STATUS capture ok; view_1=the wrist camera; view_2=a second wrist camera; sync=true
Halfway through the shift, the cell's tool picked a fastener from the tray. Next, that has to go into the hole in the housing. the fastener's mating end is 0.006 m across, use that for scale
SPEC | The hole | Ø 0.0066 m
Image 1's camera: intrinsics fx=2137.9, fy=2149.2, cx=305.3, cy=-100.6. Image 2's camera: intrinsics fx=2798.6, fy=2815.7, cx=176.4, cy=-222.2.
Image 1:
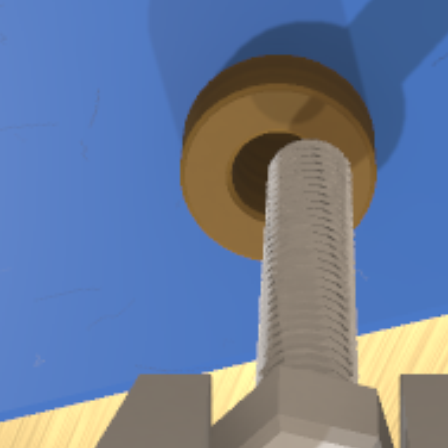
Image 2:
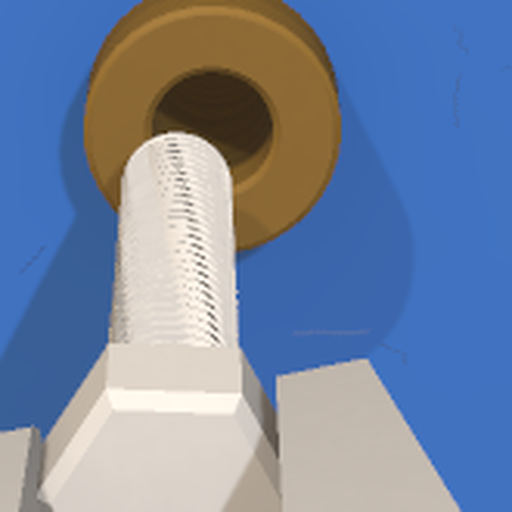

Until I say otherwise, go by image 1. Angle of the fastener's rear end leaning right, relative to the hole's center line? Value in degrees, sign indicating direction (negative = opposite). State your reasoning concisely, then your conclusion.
Tip at (309,175)
30 mm back along its center line: (306,415)
If it were straight, that would be at (310,415)
The difference has a component of 4.0 px left
At about 17.86 px/mm, that's 4.0 / 17.86 = 0.2 mm
Its rear end leans asin(0.2 / 30) = 0° that way
=> 0
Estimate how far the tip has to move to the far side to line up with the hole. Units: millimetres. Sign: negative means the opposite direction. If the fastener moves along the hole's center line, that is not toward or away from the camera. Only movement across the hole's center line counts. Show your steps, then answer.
Image 1: tip at (309,175), hole at (278,176)
Image 2: tip at (176,183), hole at (212,133)
Let g be the gap along the axis, d the offset away from image 1's camera, and s the offset to the right in image 1
s ≈ 2.2 mm
In image 1 it looks -0.1 mm out along the axis: 0.44 g + 0.9 d - 0.01 s = -0.1
In image 2 it looks 2.7 mm out along the axis: 0.31 g - 0.93 d + 0.2 s = 2.7
Solving: g = 2.9 mm, d = -1.5 mm
=> 1.5
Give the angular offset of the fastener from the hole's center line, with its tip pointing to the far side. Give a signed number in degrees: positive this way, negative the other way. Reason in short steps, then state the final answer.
Tip at (309,175)
30 mm back along its center line: (306,415)
If it were straight, that would be at (310,415)
The difference has a component of 0.7 px to the near side
At about 15.6 px/mm, that's 0.7 / 15.6 = 0.0 mm
Its rear end leans asin(0.0 / 30) = 0° that way
=> 0
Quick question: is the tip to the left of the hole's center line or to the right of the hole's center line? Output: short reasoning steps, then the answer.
Tip at (309,175), hole at (278,176)
Gap along the axis ≈ 2.8 mm
Pushed straight in, it lands at (309,158)
Its miss has a component of 31.3 px right
Scale that way ≈ 14.16 px/mm
Offset = 31.3 / 14.16 = 2.2 mm
=> right
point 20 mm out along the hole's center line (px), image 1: (274,321)
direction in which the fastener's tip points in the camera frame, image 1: [0.01, -0.32, 0.95]
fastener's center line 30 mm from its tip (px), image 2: (171,417)
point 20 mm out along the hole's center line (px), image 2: (211,267)
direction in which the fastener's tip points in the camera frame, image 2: [0.01, -0.19, 0.98]
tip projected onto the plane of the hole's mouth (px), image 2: (177,166)
